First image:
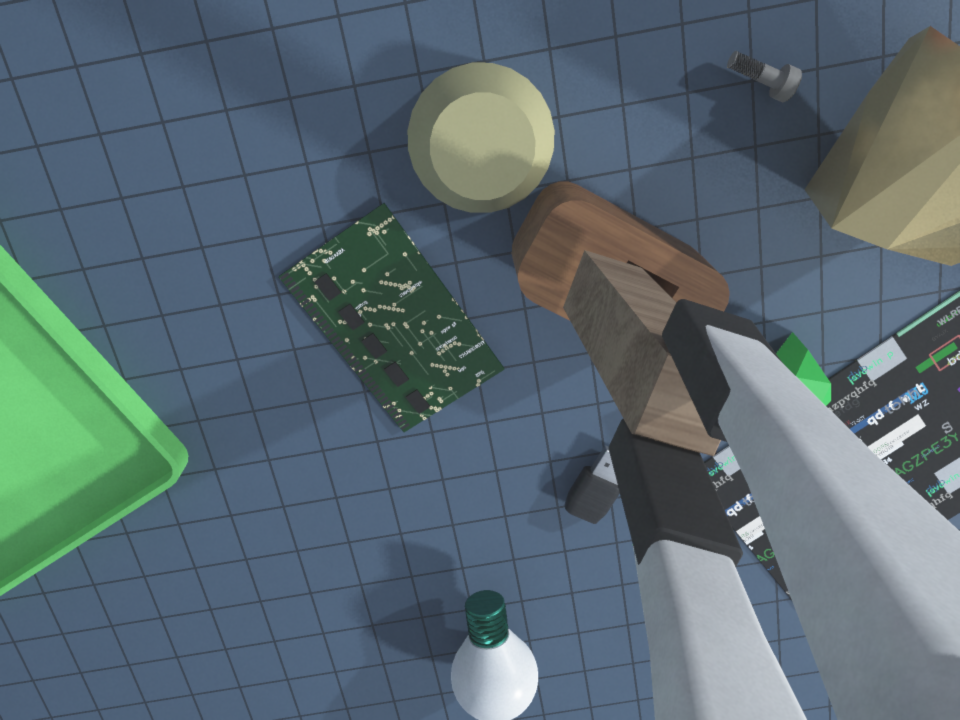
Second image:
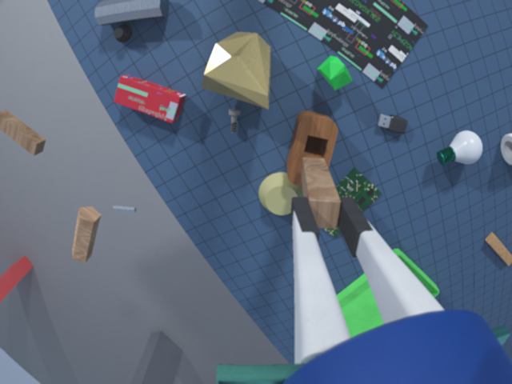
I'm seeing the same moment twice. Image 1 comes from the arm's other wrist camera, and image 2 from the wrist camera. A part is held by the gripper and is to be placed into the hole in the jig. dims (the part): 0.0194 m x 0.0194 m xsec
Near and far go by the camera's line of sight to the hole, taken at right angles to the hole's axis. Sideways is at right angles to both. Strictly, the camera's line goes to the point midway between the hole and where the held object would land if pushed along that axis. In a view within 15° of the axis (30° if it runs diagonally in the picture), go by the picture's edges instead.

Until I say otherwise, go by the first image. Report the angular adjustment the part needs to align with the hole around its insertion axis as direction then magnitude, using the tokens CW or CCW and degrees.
CW 10

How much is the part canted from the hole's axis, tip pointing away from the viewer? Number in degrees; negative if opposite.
0

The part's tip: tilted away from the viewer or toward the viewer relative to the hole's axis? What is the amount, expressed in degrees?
0°

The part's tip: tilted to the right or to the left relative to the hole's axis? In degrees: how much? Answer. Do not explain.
left, 3°

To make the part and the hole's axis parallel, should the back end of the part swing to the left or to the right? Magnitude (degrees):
left, 3°

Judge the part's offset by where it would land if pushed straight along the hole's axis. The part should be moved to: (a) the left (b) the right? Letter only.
b

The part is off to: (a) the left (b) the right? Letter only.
a

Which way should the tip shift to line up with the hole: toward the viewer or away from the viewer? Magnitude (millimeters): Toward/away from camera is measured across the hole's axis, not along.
away, 14 mm

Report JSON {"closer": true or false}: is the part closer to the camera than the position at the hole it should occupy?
{"closer": true}
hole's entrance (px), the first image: (637, 299)
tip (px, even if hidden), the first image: (601, 287)
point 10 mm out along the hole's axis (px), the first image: (644, 309)
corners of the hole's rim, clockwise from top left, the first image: (628, 260), (679, 287), (647, 337), (596, 311)
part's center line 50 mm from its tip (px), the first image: (641, 340)
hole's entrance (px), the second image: (315, 147)
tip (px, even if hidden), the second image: (312, 168)
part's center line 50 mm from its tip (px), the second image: (317, 189)
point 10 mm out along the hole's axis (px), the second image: (317, 150)
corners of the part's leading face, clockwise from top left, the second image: (303, 157), (323, 158), (322, 178), (301, 177)
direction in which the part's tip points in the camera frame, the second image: [0.11, -0.41, 0.90]
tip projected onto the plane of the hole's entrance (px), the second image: (311, 163)
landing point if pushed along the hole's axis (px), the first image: (596, 276)

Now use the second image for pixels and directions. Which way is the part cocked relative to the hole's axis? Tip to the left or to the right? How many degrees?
right, 1°

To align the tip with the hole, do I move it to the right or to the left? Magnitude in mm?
right, 10 mm

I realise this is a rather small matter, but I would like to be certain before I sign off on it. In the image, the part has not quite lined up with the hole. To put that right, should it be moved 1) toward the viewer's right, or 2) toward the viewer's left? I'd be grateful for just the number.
1
